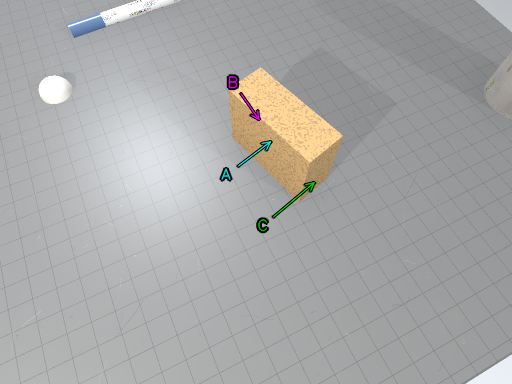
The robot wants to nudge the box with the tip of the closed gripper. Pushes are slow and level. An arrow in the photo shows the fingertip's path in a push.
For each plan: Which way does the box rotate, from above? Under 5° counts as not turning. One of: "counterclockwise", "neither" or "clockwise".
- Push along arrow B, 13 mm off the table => neither
